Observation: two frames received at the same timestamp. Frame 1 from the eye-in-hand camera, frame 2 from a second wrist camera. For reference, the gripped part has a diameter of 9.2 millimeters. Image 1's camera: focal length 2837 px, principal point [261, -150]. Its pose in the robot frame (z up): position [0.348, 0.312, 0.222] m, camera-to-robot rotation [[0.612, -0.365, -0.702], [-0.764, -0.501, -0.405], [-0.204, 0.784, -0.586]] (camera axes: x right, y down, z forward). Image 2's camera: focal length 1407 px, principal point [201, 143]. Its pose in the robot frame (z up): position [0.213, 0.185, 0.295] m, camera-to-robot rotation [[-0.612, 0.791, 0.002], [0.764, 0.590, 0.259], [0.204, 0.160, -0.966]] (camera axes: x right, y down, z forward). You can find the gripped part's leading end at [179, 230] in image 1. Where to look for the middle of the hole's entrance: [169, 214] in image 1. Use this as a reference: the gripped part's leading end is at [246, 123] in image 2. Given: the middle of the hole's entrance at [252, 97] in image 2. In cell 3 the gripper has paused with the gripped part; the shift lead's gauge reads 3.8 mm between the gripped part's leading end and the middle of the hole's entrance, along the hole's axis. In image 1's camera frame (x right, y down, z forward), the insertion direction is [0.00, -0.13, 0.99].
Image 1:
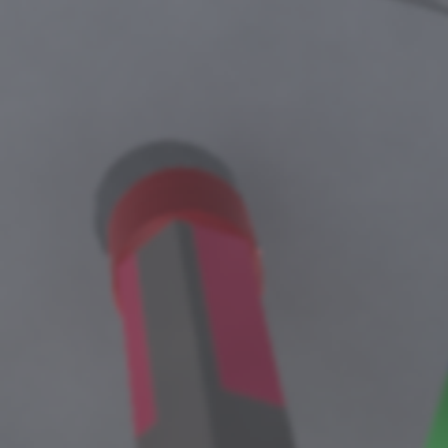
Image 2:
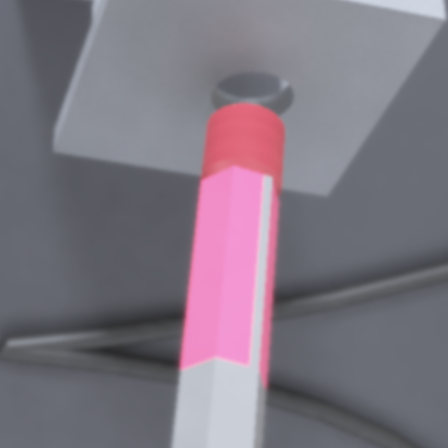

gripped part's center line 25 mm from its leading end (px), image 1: [206, 389]
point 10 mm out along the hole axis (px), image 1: [163, 256]
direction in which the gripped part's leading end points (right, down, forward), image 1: [-0.09, -0.22, 0.97]
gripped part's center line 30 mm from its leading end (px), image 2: [226, 343]
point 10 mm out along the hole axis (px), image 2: [254, 167]
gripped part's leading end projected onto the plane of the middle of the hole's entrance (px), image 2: [245, 97]
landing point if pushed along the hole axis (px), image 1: [180, 214]
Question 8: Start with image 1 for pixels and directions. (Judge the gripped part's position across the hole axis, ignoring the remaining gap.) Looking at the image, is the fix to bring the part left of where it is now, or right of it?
The fix is to bring it left.
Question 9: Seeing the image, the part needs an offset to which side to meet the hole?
The left
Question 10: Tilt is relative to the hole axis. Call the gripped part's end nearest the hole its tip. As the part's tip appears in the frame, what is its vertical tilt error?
Tip tilted up
